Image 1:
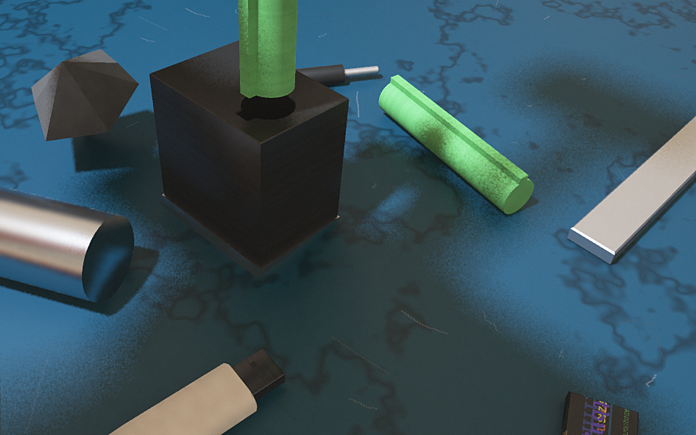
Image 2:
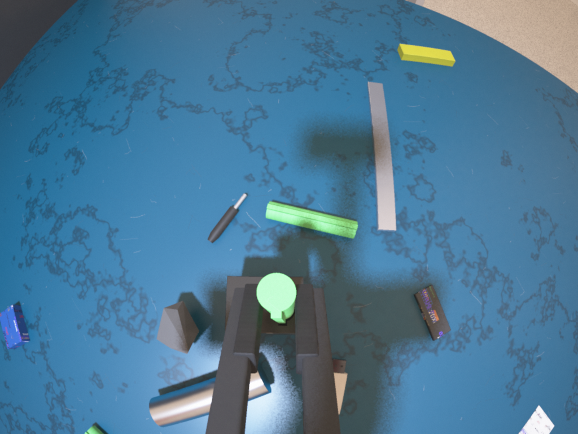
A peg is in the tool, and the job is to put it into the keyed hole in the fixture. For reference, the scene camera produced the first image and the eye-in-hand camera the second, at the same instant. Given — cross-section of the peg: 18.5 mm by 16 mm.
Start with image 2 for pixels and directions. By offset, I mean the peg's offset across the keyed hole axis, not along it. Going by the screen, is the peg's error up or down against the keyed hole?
The error is up on the screen.

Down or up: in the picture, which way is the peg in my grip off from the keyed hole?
up

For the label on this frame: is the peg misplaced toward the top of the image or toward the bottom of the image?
Top
